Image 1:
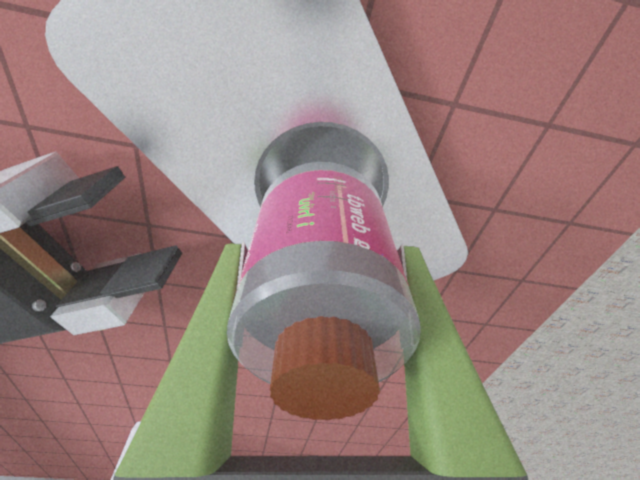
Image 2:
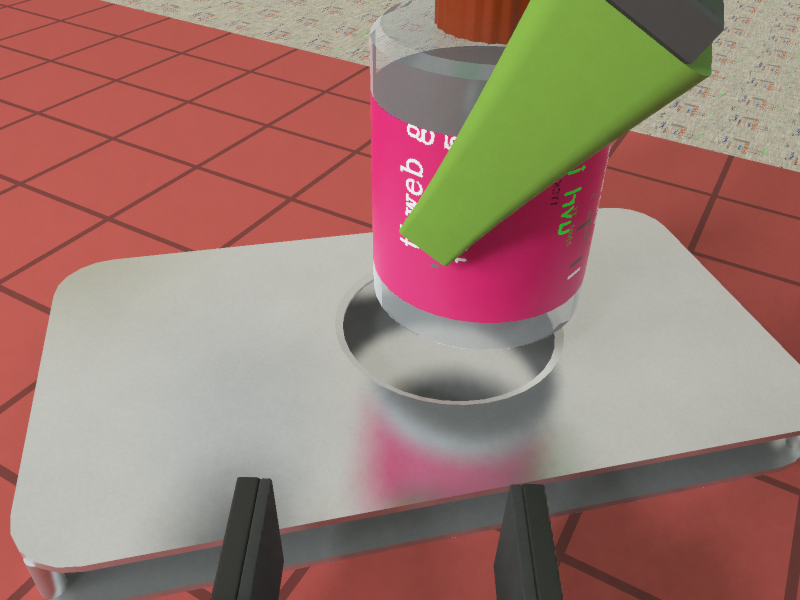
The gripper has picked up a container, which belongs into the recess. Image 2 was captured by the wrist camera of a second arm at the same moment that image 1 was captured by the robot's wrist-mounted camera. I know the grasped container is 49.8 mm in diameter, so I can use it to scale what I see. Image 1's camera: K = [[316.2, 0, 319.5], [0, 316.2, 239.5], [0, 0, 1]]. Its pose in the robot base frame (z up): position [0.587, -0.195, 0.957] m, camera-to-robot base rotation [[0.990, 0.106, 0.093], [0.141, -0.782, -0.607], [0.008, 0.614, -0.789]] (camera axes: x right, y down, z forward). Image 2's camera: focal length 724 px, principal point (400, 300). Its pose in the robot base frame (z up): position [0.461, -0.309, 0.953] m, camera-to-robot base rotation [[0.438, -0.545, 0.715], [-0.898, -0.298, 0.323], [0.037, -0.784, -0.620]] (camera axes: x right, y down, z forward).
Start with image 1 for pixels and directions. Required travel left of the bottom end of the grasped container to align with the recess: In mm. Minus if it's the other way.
-0.3
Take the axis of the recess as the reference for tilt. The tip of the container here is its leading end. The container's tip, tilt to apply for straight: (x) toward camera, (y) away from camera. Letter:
x
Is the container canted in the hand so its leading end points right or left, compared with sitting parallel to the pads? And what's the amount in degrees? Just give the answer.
0°
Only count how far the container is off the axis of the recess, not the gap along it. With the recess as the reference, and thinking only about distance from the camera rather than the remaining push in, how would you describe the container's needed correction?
Closer to the camera
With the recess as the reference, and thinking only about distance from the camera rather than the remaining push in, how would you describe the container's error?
Further from the camera than the target
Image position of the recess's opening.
(321, 189)
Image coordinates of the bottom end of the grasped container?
(321, 216)
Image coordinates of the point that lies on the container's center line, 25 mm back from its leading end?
(322, 254)
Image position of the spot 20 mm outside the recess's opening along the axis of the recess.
(322, 215)
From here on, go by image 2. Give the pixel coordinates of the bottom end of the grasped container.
(475, 288)
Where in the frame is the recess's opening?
(449, 321)
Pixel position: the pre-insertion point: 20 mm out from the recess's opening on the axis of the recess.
(455, 257)
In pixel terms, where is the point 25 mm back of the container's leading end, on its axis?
(483, 199)
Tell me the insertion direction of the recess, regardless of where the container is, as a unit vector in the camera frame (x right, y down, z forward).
[-0.04, 0.78, 0.62]
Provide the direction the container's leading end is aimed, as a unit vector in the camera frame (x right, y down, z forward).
[-0.01, 0.79, 0.61]
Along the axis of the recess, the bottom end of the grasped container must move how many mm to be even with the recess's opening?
12.5 mm
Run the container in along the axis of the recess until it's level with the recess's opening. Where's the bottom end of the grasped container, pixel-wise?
(470, 326)
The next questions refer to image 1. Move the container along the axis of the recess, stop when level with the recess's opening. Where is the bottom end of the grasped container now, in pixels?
(321, 201)
